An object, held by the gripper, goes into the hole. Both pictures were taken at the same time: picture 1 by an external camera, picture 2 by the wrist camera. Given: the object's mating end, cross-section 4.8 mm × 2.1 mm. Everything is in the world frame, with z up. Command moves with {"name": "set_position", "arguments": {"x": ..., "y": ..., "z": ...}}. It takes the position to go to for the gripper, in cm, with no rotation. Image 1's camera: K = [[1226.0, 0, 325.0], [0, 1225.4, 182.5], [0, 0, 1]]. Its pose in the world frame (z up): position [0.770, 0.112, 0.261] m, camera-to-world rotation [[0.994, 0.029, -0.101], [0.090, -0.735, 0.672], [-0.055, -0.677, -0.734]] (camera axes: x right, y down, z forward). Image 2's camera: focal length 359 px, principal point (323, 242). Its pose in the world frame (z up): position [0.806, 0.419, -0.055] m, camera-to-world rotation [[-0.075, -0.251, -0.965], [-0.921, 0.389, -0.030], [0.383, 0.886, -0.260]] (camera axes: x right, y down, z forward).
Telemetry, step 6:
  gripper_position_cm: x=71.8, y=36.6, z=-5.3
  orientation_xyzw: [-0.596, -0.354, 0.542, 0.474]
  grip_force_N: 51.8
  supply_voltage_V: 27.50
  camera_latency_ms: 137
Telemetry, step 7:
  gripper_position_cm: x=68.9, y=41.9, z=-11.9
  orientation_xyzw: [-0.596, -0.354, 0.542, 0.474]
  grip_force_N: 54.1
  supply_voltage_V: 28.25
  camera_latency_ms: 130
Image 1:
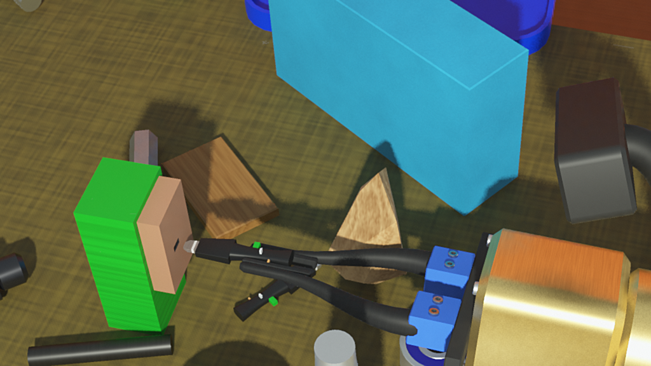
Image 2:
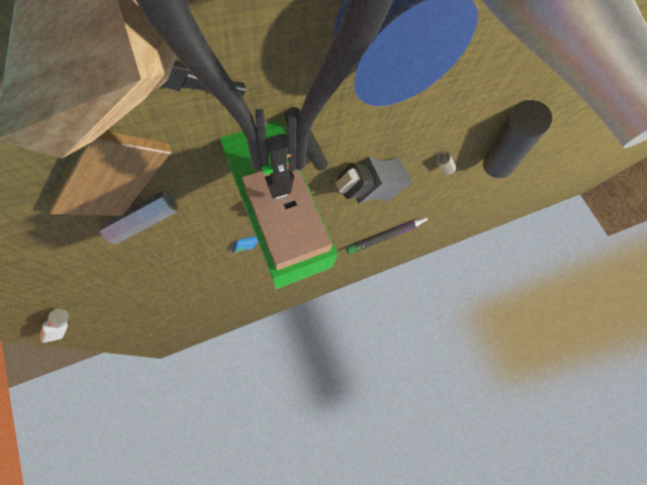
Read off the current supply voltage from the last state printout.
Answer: 28.25 V

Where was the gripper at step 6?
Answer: x=71.8, y=36.6, z=-5.3
